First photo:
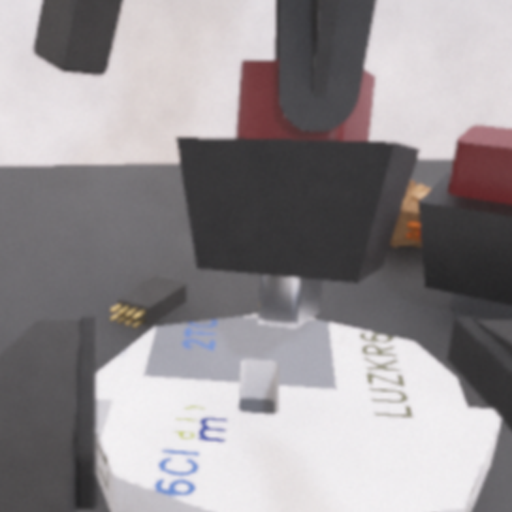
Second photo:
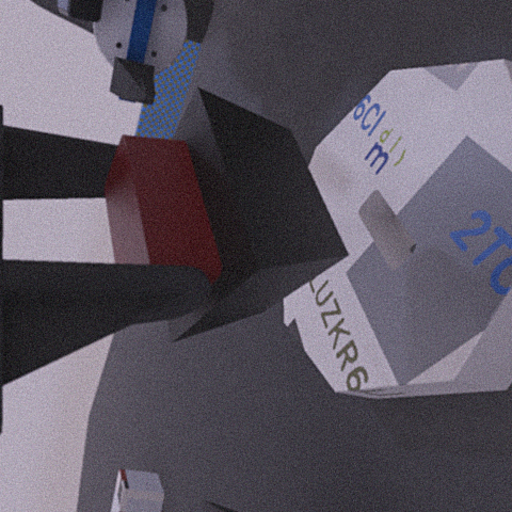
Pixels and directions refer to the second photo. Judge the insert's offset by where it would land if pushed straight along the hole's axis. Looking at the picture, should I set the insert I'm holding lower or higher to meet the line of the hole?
higher
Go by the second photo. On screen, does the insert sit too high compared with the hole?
No
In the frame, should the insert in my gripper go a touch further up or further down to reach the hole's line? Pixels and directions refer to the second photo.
up
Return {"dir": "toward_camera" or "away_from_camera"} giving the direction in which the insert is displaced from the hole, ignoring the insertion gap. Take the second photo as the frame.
{"dir": "away_from_camera"}
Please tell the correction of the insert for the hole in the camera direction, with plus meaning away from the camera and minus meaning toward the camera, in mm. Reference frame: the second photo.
-4.1 mm
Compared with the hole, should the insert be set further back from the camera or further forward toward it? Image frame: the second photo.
Further forward
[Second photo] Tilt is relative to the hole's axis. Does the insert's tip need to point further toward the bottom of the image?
Yes
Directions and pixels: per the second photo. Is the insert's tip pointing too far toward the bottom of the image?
No
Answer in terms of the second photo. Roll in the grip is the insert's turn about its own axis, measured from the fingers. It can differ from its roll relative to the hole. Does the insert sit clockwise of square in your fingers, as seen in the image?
Yes
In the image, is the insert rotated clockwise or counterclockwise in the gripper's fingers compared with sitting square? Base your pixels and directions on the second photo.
clockwise
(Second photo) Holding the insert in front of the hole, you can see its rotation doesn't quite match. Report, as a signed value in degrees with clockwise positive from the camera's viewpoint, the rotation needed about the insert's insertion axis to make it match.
-16 degrees
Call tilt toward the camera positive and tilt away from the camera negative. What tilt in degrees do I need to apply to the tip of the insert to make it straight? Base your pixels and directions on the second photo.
+14°
